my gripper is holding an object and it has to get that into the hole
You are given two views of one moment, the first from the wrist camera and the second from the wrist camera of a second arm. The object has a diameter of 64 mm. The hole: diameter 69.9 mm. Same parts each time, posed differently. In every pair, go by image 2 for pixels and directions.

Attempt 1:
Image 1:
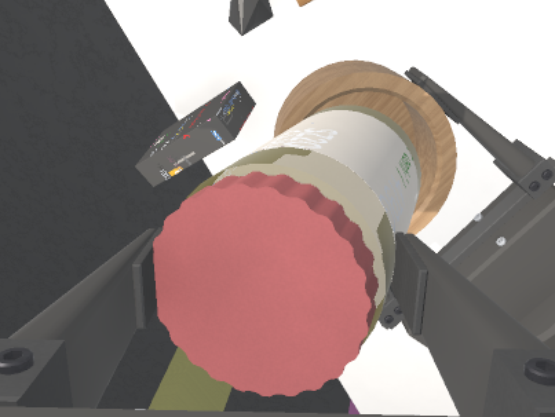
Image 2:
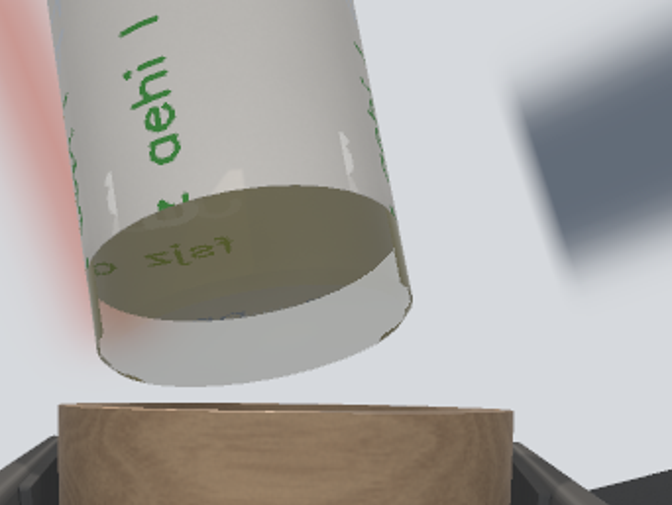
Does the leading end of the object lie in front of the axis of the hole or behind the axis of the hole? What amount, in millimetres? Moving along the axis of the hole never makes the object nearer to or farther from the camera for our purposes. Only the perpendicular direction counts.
behind, 6.0 mm
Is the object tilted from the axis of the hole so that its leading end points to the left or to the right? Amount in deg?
right, 10°
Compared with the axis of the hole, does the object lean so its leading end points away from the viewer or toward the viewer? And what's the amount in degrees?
toward, 14°

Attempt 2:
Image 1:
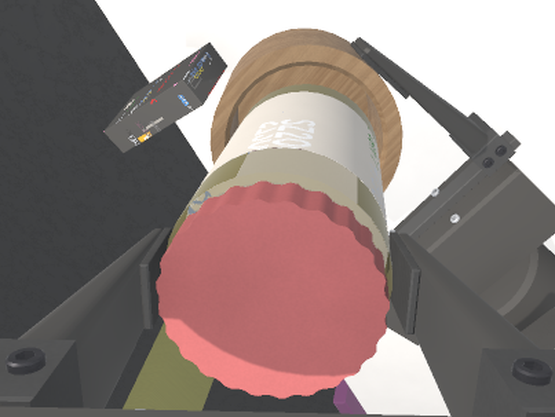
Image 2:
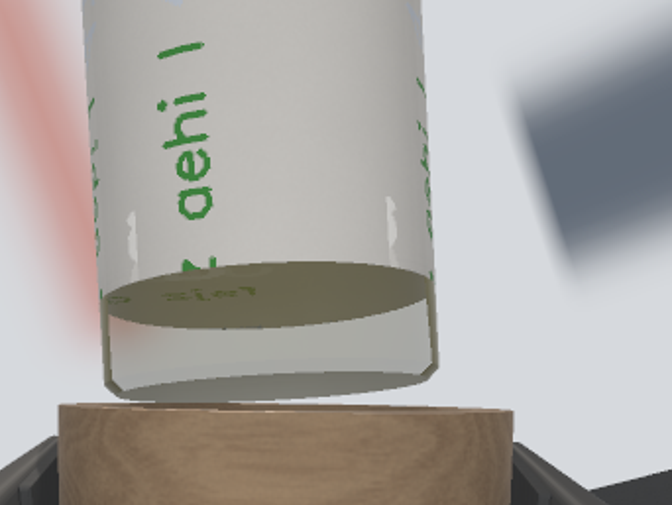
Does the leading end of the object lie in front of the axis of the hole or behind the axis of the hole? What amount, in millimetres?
in front, 2.1 mm
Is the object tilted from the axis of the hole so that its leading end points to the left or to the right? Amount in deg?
right, 4°
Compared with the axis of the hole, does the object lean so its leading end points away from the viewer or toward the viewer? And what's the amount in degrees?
toward, 5°

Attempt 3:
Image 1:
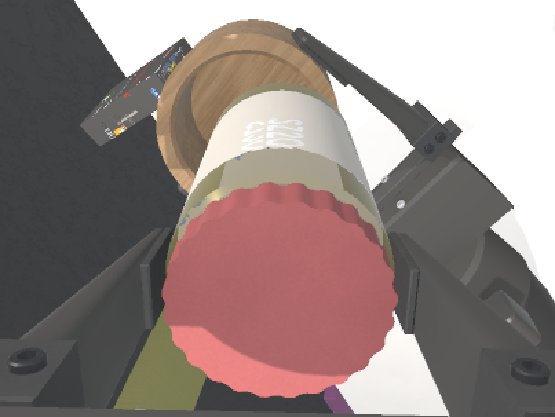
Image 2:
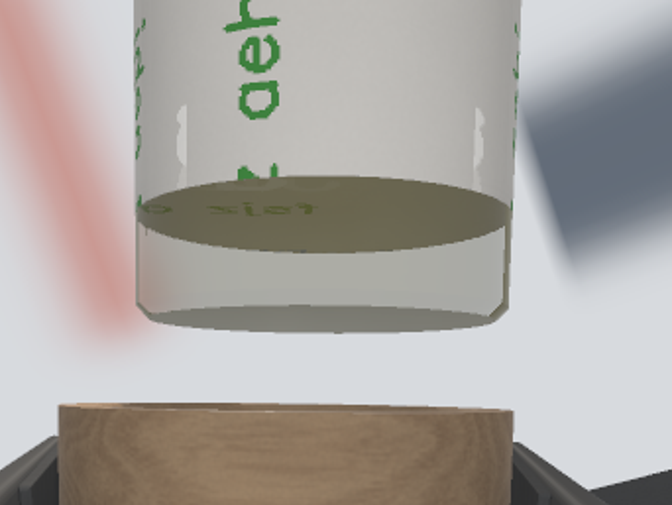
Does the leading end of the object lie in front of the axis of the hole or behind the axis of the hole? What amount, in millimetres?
in front, 15.6 mm
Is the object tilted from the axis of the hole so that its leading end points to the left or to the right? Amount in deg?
0°
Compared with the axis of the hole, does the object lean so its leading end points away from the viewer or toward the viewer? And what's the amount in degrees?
0°

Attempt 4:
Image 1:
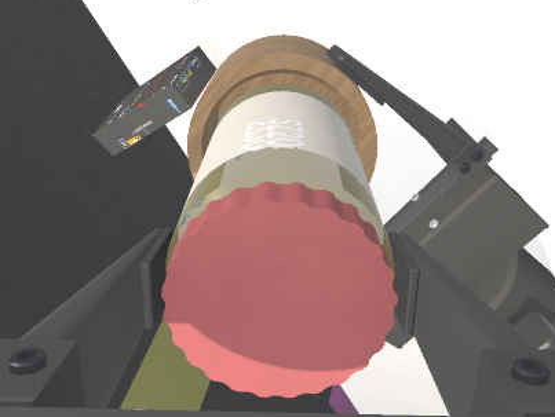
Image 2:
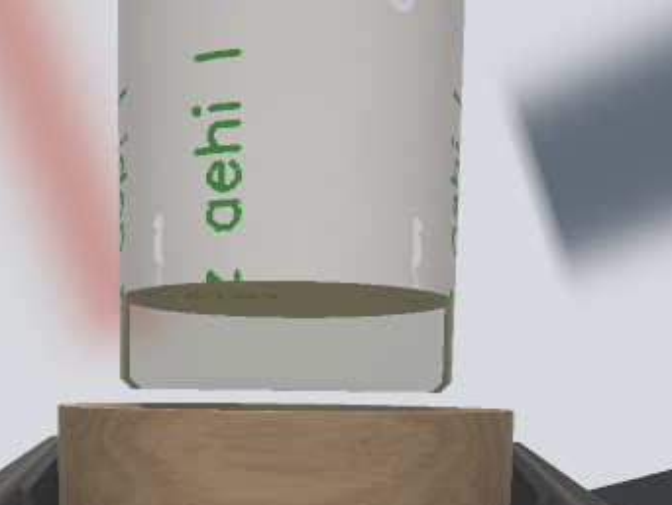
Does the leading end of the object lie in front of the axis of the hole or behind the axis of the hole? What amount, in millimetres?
0.0 mm
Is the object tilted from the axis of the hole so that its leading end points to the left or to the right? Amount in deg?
0°
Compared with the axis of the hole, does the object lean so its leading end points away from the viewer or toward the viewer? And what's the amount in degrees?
0°

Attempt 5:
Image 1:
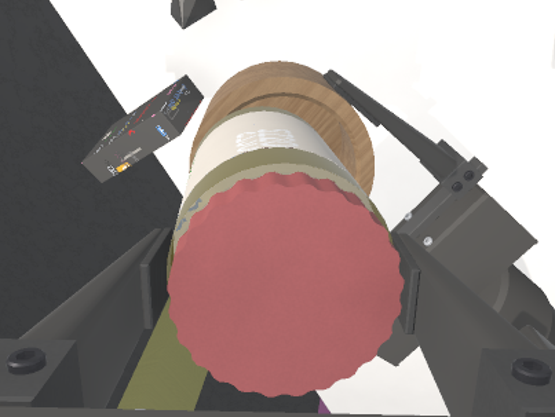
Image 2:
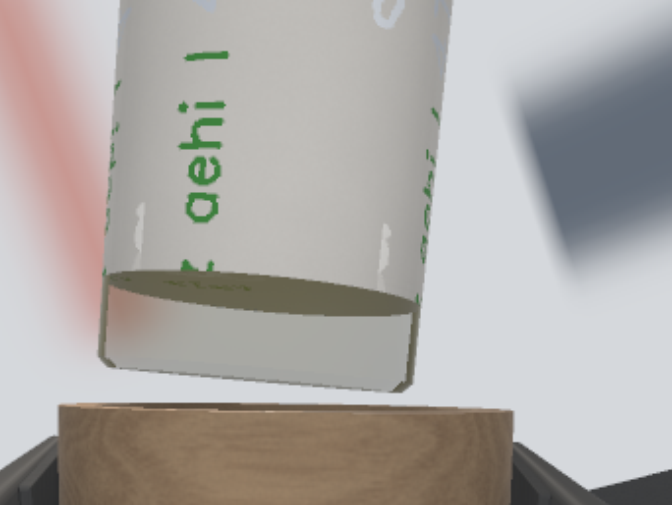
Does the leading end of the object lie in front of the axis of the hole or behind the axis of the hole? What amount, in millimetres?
behind, 7.3 mm
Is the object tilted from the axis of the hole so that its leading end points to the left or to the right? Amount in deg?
left, 4°
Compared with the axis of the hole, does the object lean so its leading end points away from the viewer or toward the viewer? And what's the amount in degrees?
0°

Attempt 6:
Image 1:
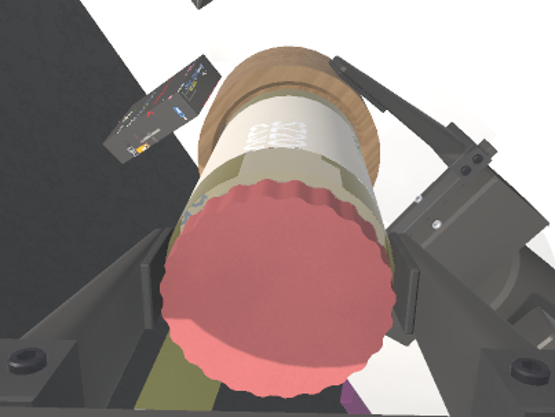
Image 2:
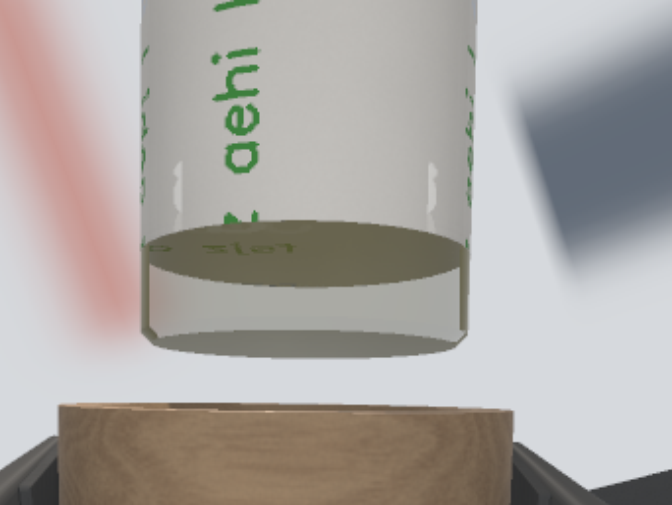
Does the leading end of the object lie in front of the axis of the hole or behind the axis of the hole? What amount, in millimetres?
behind, 2.7 mm
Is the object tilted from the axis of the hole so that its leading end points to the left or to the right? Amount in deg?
0°
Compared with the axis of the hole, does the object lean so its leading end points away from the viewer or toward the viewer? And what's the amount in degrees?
toward, 2°
